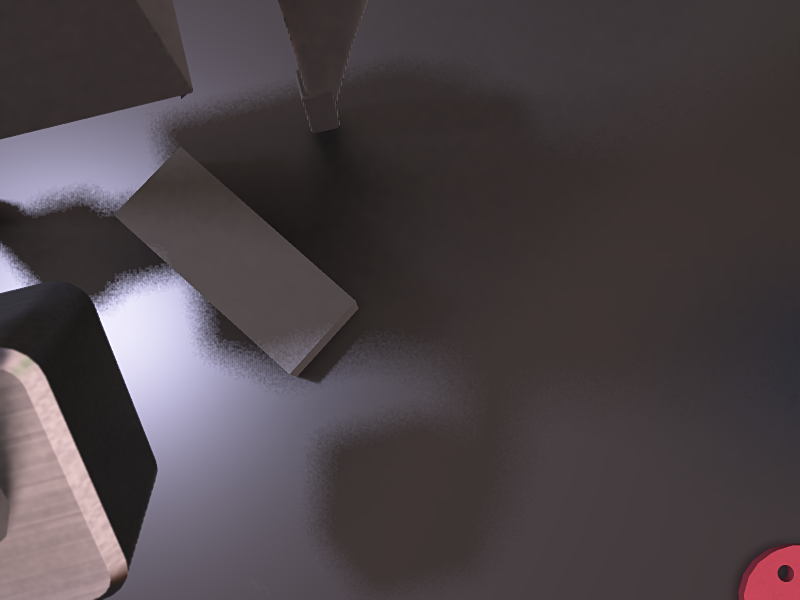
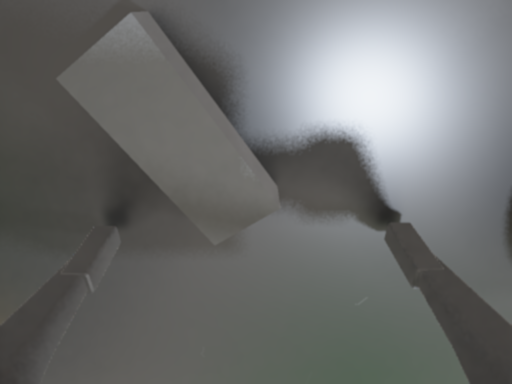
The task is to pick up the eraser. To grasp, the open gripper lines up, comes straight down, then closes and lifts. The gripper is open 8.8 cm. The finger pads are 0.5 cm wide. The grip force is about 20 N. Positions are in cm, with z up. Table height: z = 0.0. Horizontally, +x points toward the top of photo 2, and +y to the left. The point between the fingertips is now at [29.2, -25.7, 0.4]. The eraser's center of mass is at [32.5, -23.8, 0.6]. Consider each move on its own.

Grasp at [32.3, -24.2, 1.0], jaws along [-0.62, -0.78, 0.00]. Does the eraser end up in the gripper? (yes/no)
yes

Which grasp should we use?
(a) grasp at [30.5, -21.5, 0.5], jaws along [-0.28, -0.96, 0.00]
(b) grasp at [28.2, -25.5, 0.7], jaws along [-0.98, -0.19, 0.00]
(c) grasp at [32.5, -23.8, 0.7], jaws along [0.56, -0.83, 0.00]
(c)
